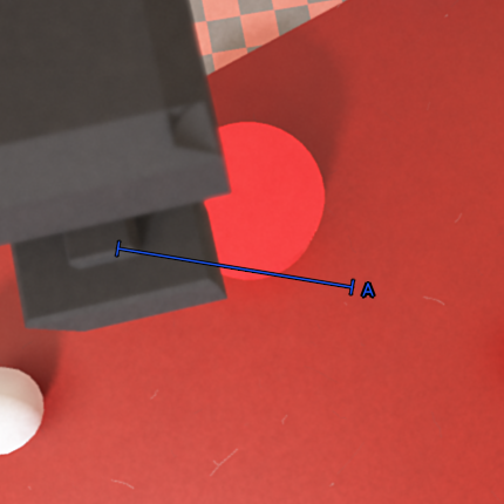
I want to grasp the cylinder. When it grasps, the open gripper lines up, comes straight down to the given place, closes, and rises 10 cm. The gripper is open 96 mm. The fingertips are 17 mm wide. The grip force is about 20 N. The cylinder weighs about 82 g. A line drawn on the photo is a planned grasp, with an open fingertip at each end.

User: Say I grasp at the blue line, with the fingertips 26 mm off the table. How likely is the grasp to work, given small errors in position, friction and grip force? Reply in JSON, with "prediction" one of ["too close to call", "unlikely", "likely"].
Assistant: {"prediction": "unlikely"}
